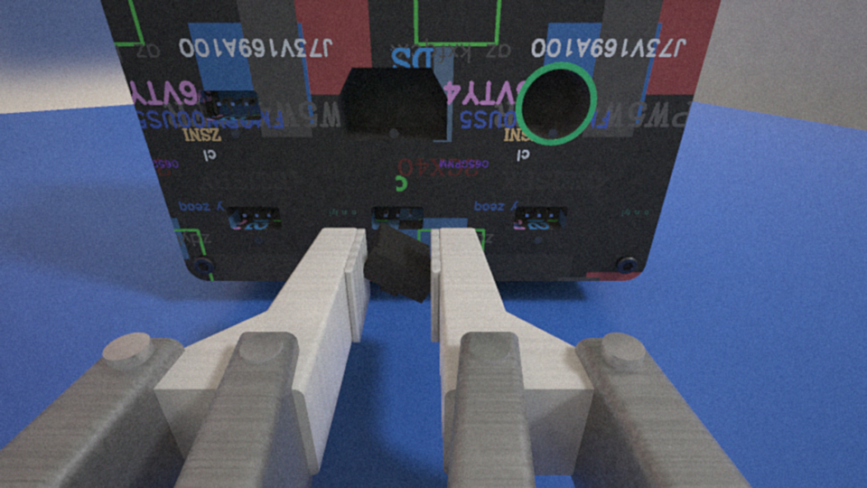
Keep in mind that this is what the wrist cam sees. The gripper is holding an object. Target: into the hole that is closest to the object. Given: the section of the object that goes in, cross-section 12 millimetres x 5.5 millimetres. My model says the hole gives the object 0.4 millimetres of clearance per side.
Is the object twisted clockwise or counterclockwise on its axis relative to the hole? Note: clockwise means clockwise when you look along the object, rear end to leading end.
Clockwise
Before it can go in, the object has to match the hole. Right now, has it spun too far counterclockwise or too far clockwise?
clockwise
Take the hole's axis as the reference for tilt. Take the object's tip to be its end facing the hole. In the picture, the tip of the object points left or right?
left
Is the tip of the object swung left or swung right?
It's swung left.
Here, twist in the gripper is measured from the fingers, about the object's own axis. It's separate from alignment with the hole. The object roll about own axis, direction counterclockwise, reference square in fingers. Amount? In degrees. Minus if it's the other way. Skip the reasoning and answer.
-30
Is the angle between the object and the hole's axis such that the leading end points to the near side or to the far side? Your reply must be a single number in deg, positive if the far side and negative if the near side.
1
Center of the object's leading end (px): (400, 243)
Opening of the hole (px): (397, 218)
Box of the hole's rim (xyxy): [370, 206, 423, 229]
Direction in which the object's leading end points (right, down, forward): [-0.04, -0.47, 0.88]
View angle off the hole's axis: 25°
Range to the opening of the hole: 10.3 cm
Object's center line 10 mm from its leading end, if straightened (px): (397, 267)
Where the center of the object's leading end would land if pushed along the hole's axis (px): (403, 218)
